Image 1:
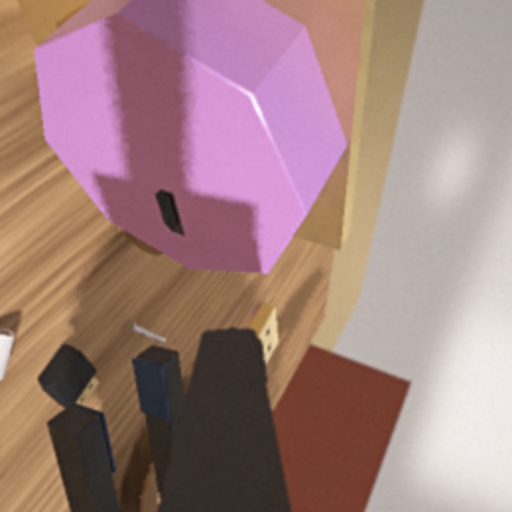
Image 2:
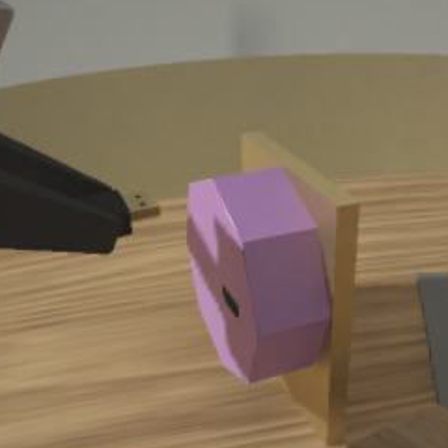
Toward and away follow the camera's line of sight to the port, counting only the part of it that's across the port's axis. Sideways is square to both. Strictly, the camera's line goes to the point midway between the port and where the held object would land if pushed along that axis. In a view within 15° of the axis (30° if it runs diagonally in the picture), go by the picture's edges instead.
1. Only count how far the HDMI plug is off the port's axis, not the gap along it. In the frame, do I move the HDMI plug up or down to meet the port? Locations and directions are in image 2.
down
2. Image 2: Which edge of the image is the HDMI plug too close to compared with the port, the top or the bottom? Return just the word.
top
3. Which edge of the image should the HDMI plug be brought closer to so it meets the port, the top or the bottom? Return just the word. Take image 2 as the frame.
bottom
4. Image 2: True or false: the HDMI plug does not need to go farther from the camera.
False
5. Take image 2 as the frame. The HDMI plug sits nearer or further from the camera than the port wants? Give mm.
Nearer, 17.0 mm.
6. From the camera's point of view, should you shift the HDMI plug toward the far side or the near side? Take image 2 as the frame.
The far side
